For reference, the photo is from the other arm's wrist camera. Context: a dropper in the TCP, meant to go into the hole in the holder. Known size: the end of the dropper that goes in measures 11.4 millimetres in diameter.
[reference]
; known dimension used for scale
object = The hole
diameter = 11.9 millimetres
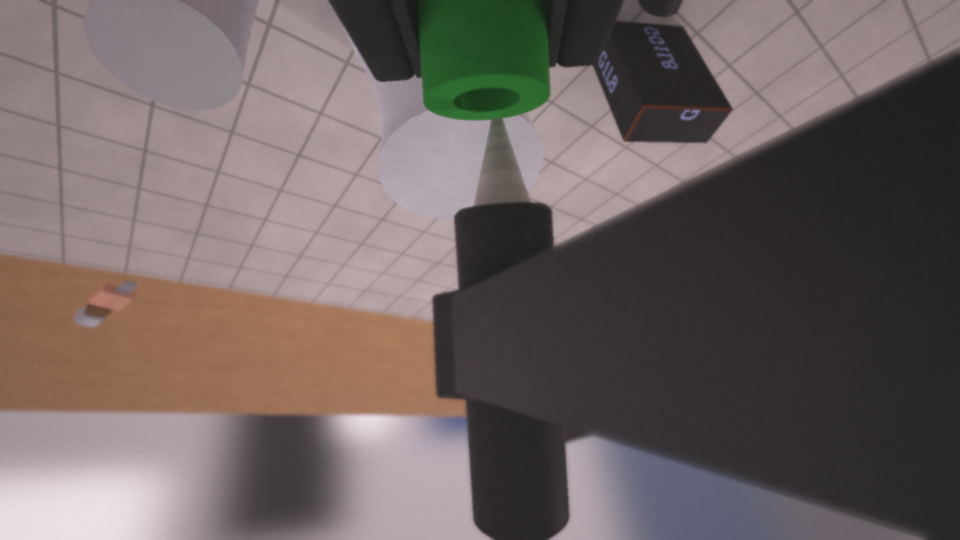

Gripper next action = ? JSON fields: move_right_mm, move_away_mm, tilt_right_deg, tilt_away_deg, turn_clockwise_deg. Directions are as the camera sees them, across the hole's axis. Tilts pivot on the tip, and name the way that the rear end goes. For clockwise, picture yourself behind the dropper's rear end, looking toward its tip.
{"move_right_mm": -1.7, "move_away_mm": -4.3, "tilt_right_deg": 0, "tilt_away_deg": 0, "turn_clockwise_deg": 0}
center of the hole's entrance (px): (486, 100)
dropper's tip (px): (496, 120)
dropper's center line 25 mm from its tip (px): (505, 253)
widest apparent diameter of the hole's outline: 67 px
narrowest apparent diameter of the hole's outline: 24 px
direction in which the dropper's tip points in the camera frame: [-0.06, -1.00, -0.02]
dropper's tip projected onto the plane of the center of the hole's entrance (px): (496, 108)
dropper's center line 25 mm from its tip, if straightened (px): (504, 253)
